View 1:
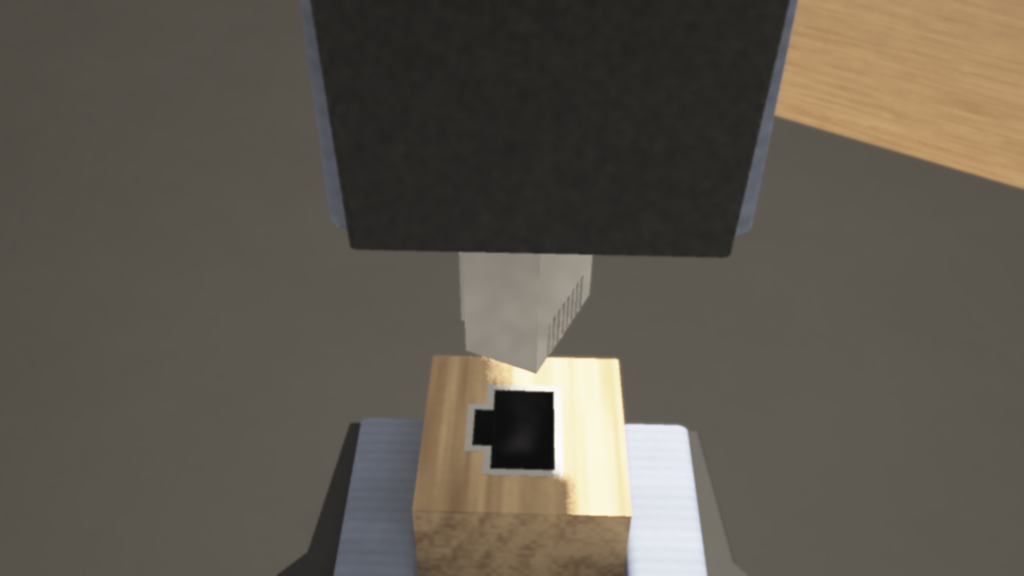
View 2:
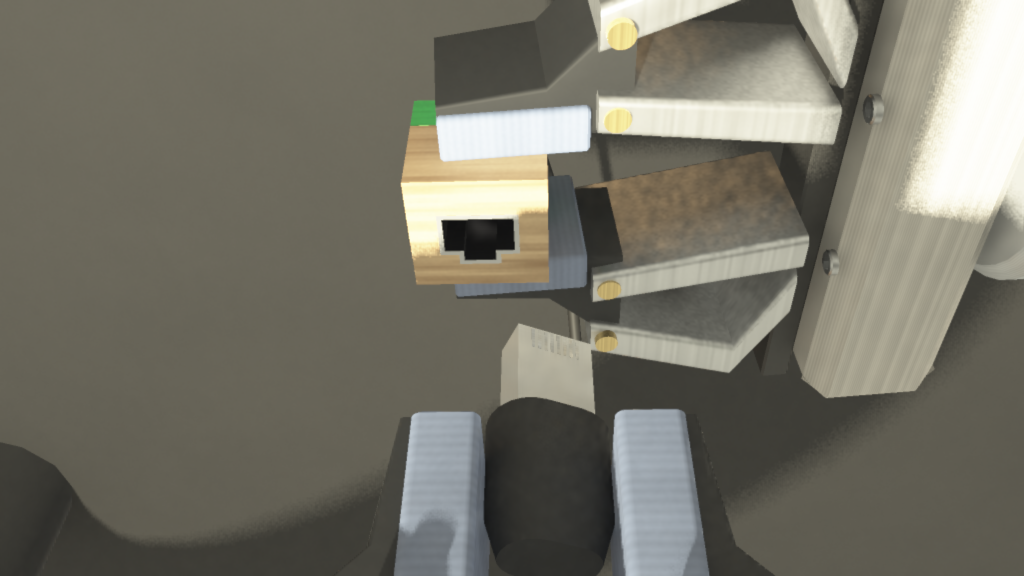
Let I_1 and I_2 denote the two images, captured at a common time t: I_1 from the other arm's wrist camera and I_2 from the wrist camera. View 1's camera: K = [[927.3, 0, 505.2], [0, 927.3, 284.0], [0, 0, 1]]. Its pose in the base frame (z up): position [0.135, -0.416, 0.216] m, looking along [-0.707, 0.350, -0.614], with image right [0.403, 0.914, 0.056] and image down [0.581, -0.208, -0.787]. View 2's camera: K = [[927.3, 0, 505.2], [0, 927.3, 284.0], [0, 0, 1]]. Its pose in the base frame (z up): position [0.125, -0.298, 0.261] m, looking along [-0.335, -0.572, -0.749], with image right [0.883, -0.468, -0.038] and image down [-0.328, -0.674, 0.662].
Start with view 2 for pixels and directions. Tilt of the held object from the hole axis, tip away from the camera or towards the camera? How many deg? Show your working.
If it were straight, the held object would be seen about 48° from end-on
It's seen about 48° from end-on
Its tail end leans 48 - 48 = 0°
Answer: 0°

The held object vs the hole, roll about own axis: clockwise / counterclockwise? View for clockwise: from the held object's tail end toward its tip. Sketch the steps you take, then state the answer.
Across its tip, its midline runs from (510, 336) to (581, 356)
Matched to the hole, that would run from (507, 347) to (584, 345)
So it's rolled about 24° clockwise
Answer: clockwise

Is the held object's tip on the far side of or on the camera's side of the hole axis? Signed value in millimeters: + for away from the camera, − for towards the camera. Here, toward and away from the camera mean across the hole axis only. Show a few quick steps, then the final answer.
View 2: tip at (546, 346), hole at (478, 235)
View 1: tip at (529, 323), hole at (523, 428)
Let g be the gap along the axis, d the offset away from view 2's camera, and s the offset to the right in view 2
s ≈ 11.1 mm
In view 2 it looks 16.0 mm out along the axis: 0.66 g + 0.75 d - 0.04 s = 16.0
In view 1 it looks 0.3 mm across the axis (right is positive): -1.0 d - 0.05 s = 0.3
Solving: g = 25.9 mm, d = -0.9 mm
Answer: -0.9
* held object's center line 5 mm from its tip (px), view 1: (530, 279)
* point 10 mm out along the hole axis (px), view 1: (525, 365)
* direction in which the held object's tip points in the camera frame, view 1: [0.00, 0.78, 0.63]
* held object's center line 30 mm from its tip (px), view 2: (549, 523)
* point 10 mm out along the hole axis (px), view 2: (476, 275)
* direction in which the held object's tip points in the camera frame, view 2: [0.02, -0.70, 0.71]
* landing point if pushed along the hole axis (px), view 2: (544, 232)
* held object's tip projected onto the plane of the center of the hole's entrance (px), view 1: (525, 507)

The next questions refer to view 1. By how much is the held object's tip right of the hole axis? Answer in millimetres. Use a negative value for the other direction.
0.4
